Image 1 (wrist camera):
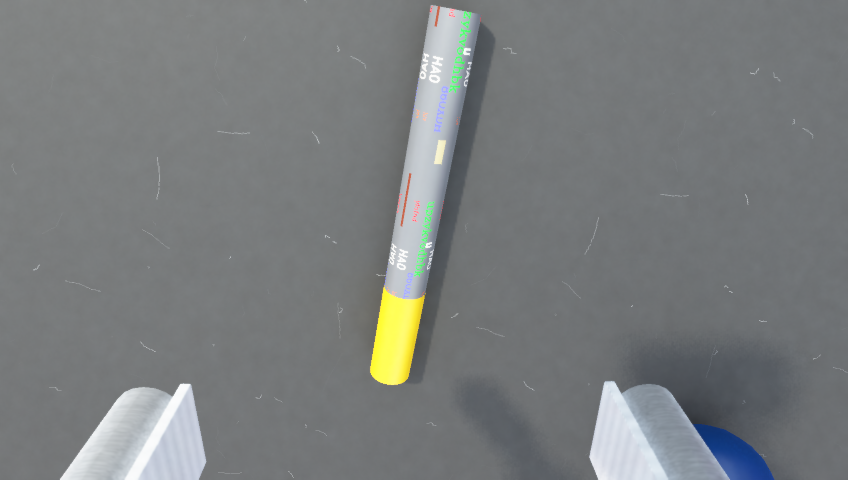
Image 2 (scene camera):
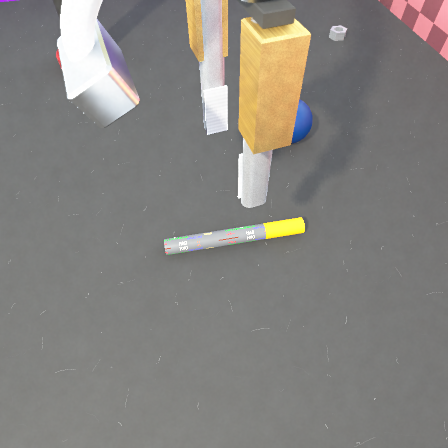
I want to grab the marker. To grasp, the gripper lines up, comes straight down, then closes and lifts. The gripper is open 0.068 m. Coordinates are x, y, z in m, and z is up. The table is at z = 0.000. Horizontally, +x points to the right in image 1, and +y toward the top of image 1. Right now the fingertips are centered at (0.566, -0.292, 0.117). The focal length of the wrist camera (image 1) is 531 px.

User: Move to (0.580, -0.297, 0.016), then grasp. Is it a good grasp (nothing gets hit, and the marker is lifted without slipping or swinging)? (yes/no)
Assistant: no

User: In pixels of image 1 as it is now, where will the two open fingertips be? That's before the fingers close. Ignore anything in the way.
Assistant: (343, 223) and (538, 224)

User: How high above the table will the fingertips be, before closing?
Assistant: 0.016 m

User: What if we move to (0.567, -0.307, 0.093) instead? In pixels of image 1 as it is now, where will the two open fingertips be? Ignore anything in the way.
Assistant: (252, 397) and (558, 395)

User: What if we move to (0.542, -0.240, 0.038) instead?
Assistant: (176, 54) and (435, 59)
